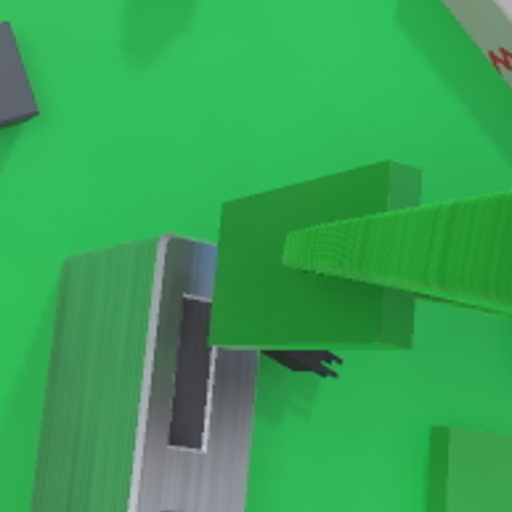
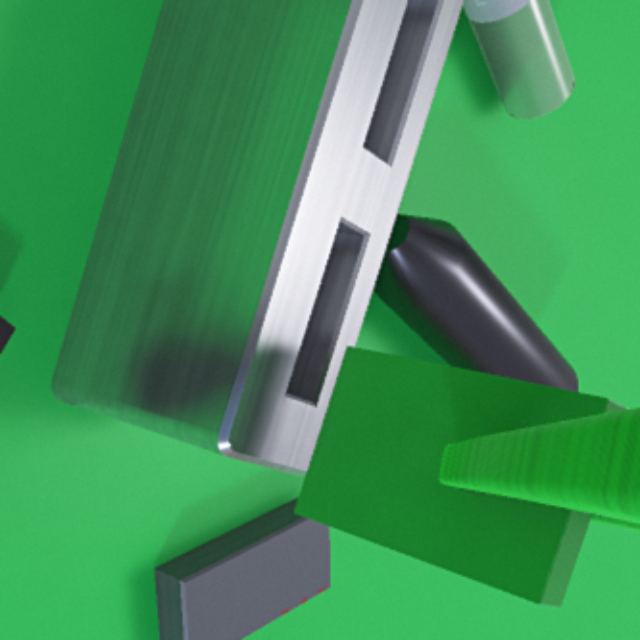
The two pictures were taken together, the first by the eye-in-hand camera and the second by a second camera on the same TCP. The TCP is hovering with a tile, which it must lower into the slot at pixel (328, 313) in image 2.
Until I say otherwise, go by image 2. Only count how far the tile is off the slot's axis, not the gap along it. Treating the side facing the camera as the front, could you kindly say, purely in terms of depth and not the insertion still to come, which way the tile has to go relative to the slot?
Toward the back
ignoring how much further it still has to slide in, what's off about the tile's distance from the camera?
it's too close
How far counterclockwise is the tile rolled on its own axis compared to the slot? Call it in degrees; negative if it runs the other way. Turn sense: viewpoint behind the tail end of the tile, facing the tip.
0
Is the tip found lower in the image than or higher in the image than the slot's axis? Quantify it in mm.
lower, 15.9 mm
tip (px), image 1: [228, 276]
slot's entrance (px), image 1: [194, 372]
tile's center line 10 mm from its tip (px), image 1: [268, 271]
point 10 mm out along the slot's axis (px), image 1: [230, 374]
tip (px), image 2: [331, 433]
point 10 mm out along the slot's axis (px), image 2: [388, 324]
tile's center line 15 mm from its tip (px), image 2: [425, 460]
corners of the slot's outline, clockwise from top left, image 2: [341, 220], [368, 236], [315, 403], [288, 393]
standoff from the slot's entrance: 6.6 mm
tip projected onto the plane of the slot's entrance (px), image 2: [293, 422]
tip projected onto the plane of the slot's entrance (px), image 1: [204, 279]
